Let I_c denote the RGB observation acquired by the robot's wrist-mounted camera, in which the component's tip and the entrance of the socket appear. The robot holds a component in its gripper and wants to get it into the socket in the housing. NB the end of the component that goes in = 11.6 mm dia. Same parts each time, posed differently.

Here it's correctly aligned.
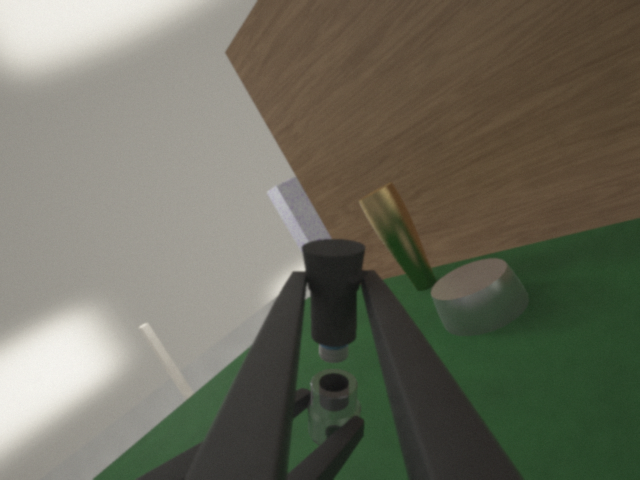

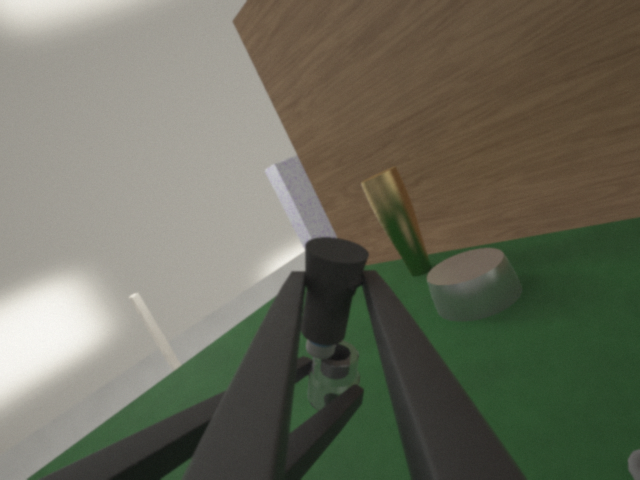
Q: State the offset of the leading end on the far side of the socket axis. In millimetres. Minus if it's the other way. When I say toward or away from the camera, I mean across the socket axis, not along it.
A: -3.8
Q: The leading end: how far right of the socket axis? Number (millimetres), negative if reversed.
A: -6.7
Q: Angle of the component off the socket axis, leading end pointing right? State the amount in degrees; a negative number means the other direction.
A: -5.0
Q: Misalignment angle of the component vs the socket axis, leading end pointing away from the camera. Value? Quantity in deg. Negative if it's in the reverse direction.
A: 3.1
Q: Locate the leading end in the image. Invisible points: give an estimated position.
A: x=320, y=349

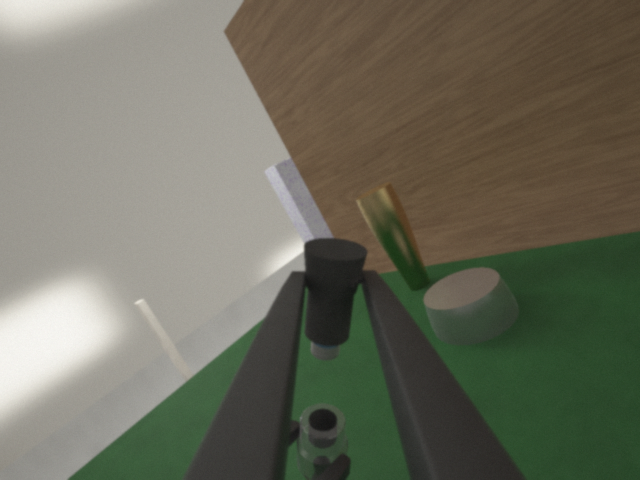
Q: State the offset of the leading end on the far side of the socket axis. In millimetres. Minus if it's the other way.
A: 4.2
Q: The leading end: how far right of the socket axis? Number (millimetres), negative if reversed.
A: 0.1
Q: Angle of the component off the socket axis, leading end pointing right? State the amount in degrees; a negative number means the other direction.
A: -3.7
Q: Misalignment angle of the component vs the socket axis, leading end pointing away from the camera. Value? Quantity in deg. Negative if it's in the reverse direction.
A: 0.2
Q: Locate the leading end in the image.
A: x=324, y=351
